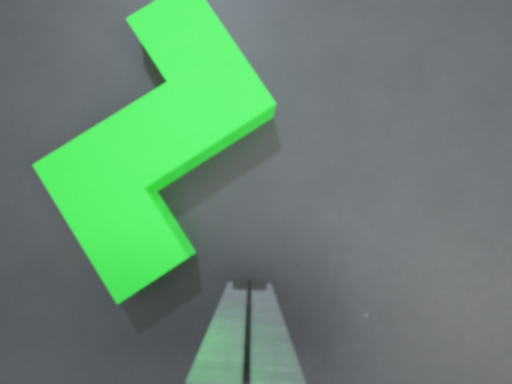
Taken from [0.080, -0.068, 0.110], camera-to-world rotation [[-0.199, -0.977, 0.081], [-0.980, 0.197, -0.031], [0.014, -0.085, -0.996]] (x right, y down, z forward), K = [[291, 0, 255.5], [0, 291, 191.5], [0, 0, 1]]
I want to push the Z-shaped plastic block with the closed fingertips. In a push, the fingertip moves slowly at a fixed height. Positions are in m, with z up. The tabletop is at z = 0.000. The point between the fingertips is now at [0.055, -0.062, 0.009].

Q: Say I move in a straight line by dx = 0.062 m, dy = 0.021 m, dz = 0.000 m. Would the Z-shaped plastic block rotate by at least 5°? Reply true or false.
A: false
